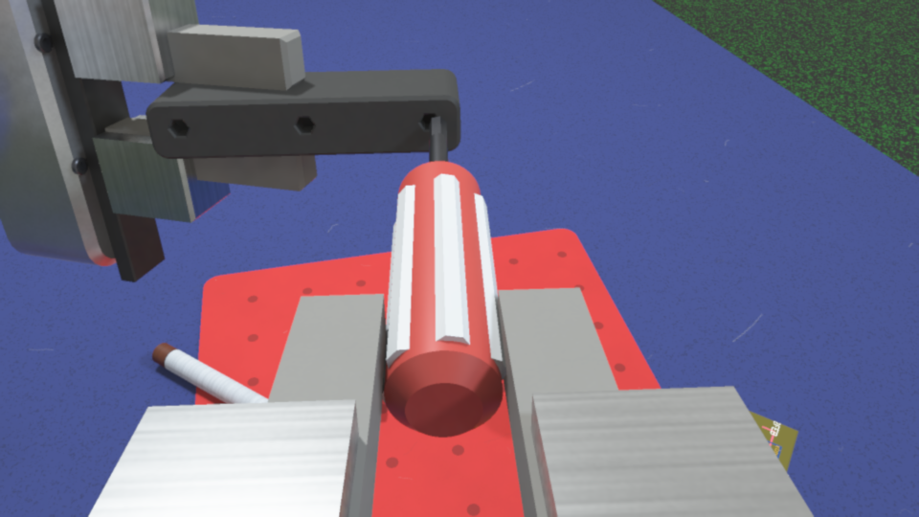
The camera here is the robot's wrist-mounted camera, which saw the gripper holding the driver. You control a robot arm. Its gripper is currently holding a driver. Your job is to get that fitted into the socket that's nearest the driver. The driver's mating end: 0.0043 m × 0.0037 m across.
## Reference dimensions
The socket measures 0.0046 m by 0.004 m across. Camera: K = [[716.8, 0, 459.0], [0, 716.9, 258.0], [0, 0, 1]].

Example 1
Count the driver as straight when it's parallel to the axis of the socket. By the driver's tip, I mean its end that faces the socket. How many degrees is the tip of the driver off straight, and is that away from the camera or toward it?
5°, toward the camera
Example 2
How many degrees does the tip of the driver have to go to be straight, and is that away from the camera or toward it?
5°, away from the camera
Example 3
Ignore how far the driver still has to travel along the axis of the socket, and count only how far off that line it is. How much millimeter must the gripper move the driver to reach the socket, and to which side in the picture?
2.0 mm to the left
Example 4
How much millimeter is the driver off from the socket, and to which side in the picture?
2.0 mm to the right
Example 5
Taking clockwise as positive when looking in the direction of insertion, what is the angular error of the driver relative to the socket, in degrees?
-12°
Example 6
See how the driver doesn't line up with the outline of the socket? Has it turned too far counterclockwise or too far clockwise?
counterclockwise
